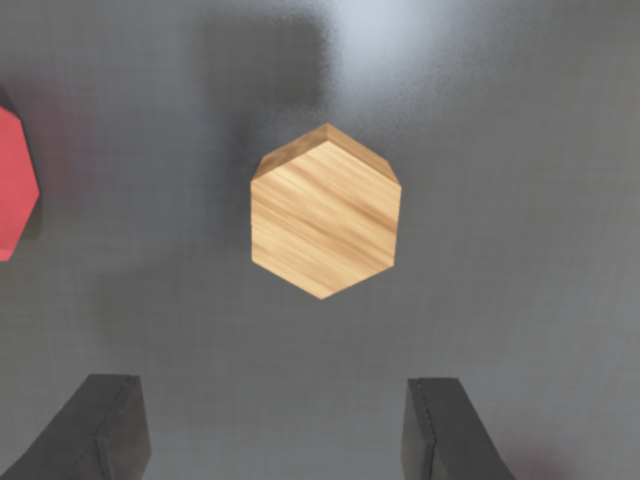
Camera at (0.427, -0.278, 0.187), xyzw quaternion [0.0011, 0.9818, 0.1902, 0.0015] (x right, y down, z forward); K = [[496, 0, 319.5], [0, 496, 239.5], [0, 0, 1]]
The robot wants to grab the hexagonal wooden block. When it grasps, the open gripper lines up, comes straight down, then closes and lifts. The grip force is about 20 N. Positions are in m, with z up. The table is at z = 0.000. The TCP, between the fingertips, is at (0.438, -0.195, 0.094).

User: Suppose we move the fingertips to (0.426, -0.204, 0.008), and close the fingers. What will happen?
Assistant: It's held firmly, and lifts cleanly.

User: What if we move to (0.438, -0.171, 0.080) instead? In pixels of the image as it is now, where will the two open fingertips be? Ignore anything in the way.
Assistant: (174, 448) and (391, 450)

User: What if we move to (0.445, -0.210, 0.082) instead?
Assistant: (123, 334) and (369, 336)
